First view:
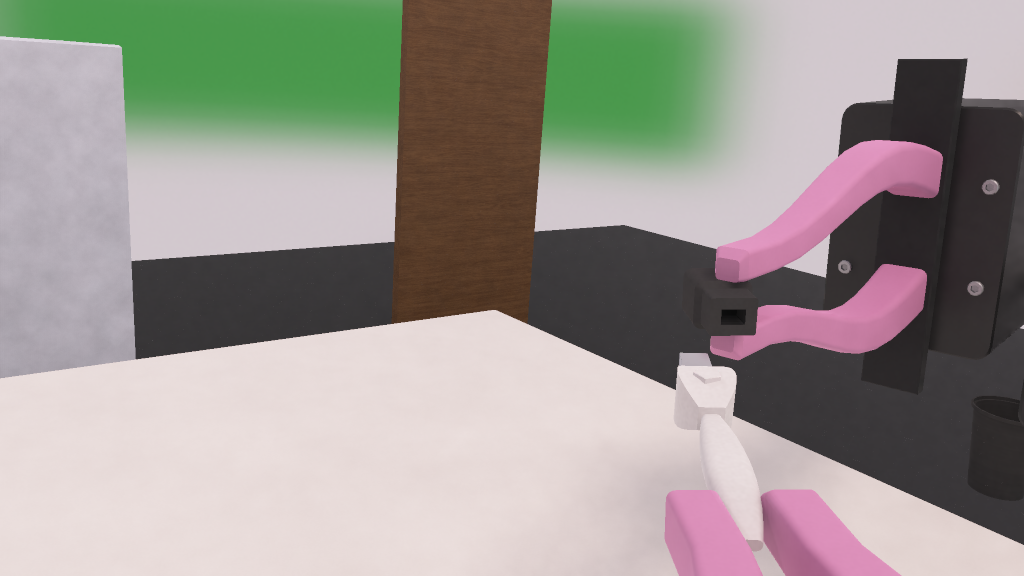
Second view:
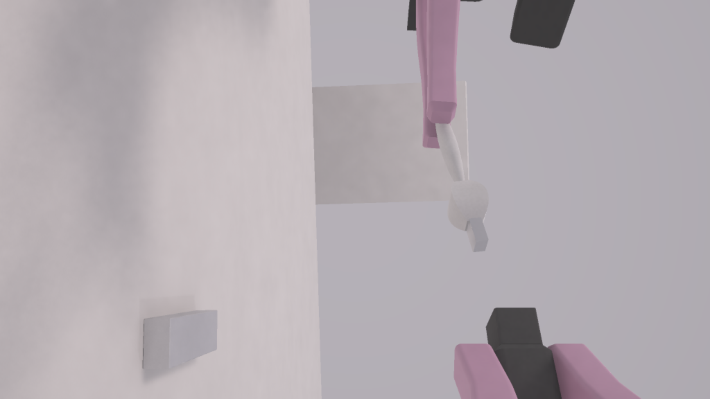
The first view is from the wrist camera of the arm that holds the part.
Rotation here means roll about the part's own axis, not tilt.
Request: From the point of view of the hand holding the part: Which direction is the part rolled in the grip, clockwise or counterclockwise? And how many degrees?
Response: 0.2° counterclockwise
